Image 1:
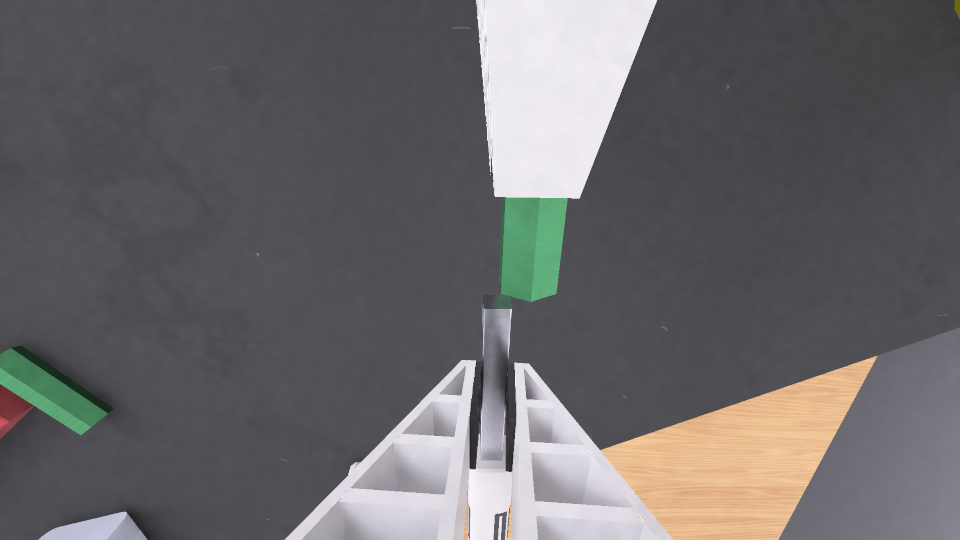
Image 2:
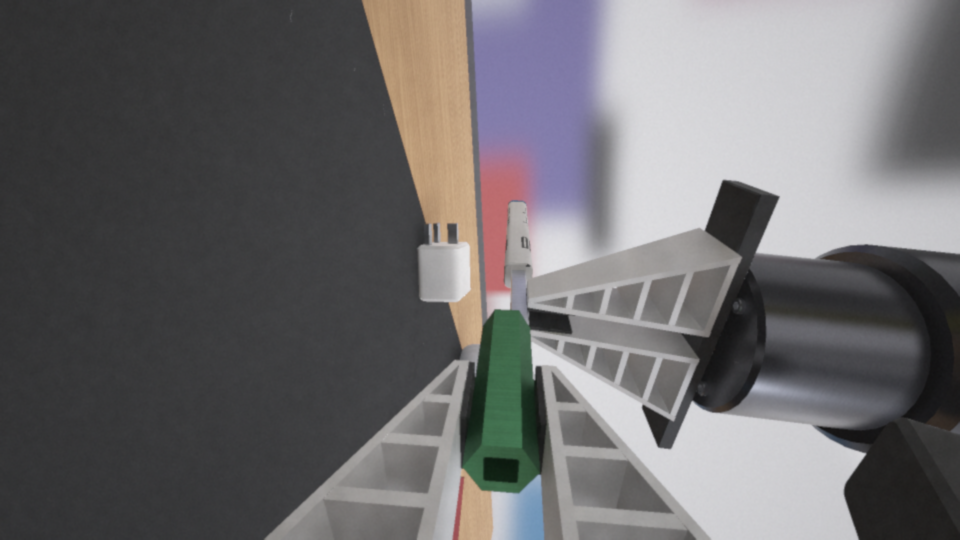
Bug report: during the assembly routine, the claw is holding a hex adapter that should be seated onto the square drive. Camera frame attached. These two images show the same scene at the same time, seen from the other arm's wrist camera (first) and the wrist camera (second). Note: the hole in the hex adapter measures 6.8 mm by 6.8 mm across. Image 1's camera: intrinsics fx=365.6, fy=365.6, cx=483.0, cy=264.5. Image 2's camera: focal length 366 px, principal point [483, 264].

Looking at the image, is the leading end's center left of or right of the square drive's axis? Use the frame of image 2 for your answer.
left
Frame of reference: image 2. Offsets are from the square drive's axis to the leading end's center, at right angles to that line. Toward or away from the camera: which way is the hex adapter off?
Toward the camera
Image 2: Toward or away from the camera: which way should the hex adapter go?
Away from the camera
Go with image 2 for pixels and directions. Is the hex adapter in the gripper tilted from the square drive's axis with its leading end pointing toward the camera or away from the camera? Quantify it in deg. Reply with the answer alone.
0 degrees
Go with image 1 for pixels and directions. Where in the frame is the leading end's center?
[526, 287]
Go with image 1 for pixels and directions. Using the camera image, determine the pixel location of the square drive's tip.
[497, 301]
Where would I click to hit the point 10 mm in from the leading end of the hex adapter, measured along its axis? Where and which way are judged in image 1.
[529, 248]
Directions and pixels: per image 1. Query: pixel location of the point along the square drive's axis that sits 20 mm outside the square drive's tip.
[500, 217]
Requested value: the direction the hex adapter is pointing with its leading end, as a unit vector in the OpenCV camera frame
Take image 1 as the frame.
[-0.02, 0.91, 0.42]
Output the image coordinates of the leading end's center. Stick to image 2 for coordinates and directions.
[506, 326]
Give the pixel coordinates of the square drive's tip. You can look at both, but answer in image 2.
[519, 343]
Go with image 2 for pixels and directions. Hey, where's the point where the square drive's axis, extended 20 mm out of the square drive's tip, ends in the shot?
[520, 389]
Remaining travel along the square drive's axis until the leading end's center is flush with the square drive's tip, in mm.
1 mm
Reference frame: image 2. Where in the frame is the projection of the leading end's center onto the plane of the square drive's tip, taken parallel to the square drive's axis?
[506, 324]
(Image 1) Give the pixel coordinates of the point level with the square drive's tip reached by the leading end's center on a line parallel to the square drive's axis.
[526, 292]
